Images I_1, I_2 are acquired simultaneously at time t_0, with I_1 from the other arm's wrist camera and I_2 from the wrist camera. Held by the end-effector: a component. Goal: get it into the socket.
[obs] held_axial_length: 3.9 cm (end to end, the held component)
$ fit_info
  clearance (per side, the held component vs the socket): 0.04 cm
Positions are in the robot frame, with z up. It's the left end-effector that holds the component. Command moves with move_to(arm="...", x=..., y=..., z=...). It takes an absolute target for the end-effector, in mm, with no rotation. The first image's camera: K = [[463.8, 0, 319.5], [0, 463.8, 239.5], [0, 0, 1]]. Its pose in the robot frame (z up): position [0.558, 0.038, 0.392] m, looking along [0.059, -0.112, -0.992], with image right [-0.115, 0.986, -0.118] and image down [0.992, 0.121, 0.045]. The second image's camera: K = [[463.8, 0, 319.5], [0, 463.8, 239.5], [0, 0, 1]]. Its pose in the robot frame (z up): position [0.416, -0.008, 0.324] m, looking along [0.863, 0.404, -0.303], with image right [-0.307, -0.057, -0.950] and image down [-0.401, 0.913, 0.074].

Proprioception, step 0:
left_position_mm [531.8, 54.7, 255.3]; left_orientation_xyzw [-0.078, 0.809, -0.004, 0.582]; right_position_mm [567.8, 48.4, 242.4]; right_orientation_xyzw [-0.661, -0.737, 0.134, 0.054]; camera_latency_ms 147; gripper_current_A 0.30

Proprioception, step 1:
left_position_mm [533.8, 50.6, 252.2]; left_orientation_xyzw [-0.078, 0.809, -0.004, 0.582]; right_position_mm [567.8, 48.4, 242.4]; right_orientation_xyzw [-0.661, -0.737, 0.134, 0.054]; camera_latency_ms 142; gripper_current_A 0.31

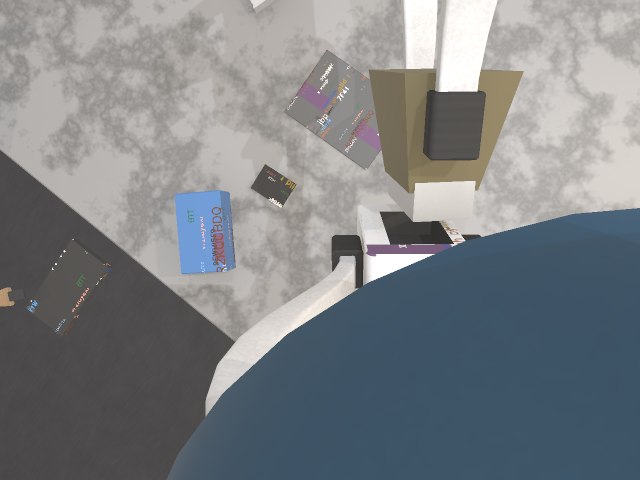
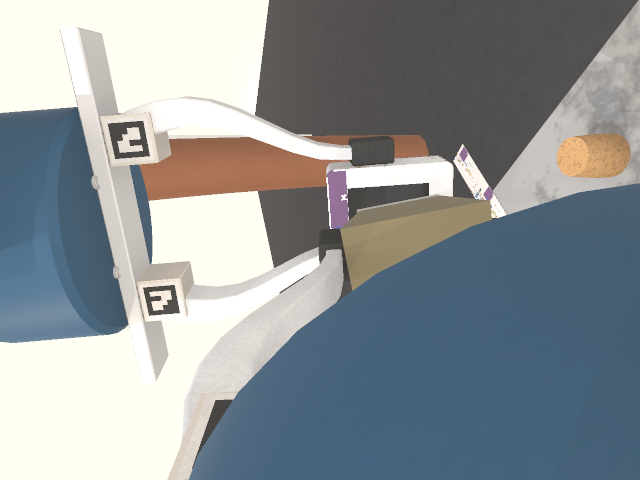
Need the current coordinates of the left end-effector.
[533.8, 50.6, 252.2]
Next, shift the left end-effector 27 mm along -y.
move_to(arm="left", x=533.8, y=23.6, z=252.2)
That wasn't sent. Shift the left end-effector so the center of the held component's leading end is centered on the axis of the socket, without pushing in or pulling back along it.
move_to(arm="left", x=535.3, y=47.0, z=255.7)
